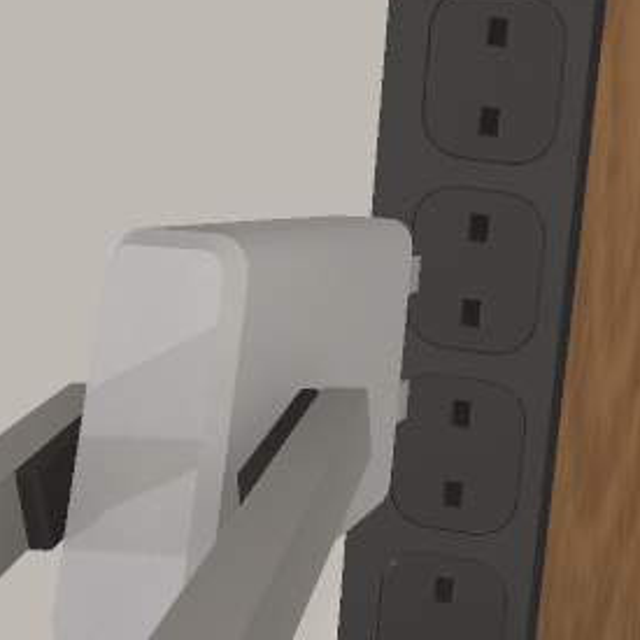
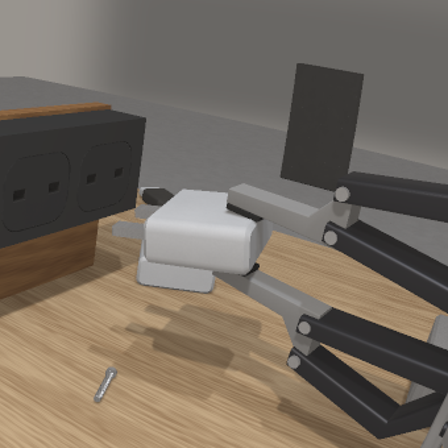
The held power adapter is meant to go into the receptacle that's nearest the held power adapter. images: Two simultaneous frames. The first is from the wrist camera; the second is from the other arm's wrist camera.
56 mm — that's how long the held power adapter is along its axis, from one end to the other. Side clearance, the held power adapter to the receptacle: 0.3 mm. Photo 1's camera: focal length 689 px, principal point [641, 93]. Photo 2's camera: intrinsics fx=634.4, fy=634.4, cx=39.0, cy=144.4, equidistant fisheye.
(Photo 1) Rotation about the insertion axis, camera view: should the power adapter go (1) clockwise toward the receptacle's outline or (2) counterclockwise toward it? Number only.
1

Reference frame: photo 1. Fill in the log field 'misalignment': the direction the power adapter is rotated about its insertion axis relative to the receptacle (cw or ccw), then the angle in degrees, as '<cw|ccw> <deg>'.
ccw 5

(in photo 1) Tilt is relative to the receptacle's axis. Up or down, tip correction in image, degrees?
Up 13°

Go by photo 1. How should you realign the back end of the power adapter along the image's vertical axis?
Tilt it down

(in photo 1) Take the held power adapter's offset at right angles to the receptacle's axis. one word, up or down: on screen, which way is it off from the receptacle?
up

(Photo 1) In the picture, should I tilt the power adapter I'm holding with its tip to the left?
Yes

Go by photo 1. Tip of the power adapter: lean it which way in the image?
Left
